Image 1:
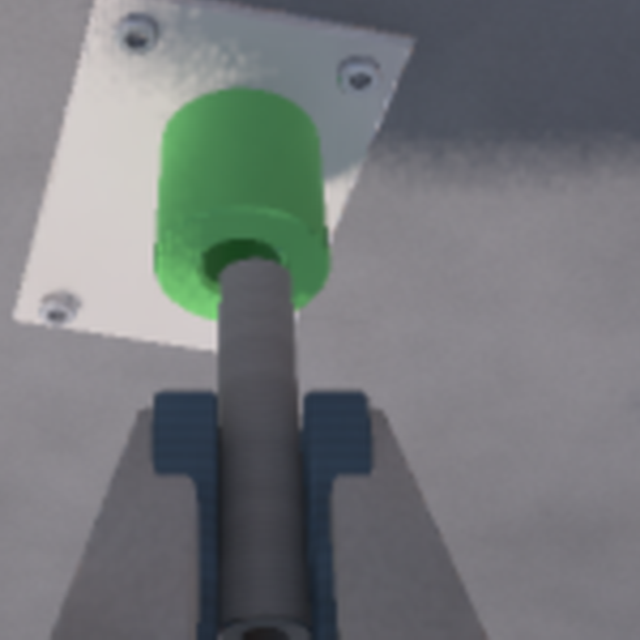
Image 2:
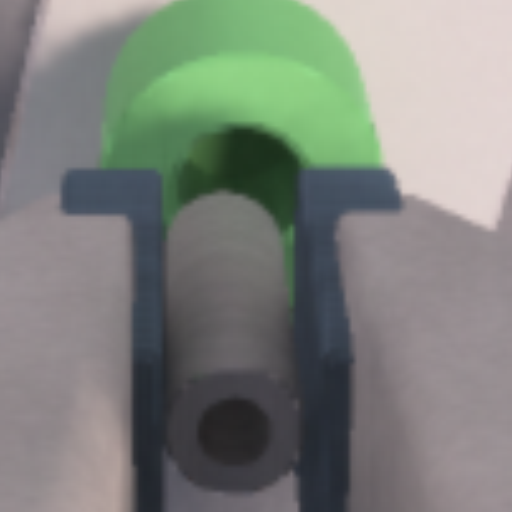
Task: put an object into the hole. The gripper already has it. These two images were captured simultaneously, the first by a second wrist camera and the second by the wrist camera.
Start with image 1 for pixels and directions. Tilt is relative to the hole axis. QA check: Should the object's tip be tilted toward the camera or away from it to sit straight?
The tip should be tilted 4° away from the camera.
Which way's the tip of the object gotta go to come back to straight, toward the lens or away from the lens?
Away
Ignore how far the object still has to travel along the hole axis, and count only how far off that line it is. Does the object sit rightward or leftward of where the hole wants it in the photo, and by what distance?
Rightward, 1.4 mm
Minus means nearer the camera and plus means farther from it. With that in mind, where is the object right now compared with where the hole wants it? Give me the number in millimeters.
-2.7 mm
